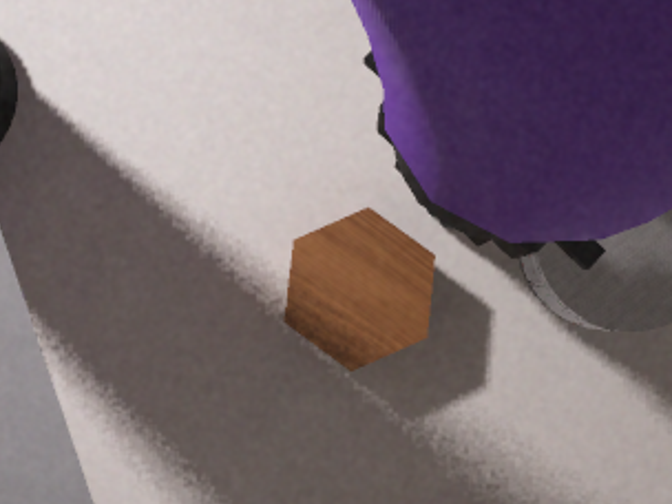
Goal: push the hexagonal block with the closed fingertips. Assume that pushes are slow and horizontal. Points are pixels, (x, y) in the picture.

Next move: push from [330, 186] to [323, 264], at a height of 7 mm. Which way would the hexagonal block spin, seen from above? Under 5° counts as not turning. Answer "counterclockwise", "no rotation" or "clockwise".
counterclockwise
